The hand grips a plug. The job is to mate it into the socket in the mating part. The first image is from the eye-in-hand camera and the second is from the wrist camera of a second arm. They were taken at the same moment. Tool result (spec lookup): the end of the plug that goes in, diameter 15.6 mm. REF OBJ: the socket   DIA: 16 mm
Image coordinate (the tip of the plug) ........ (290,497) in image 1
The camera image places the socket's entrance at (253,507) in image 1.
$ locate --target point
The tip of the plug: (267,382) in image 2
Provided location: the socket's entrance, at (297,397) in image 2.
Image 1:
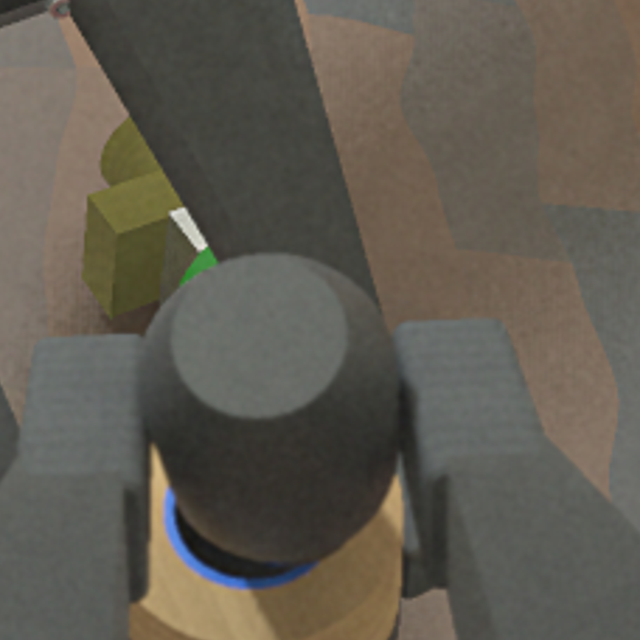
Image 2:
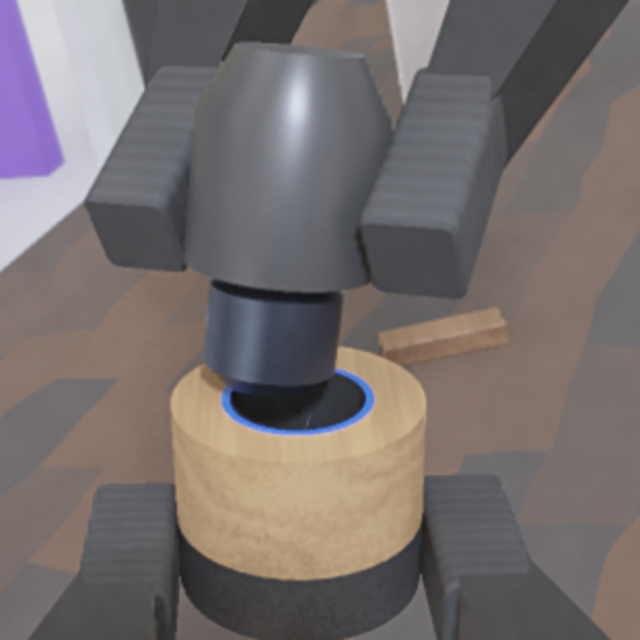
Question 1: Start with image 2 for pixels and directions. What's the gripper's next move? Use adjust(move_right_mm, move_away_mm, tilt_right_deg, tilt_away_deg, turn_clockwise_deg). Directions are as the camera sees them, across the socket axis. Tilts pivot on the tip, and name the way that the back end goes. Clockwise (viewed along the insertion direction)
adjust(3.5, -1.4, -7, -9, 0)

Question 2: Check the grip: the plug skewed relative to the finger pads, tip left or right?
Left
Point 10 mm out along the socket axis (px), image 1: (248,453)
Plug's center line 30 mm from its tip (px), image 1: (266,376)
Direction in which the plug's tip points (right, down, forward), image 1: [0.10, 0.53, 0.84]
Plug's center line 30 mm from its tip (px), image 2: (292,126)
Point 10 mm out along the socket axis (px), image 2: (296,319)
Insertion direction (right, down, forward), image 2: [0.03, 0.90, 0.42]
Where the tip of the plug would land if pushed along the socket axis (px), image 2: (267,393)
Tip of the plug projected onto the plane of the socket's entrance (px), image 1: (291,504)
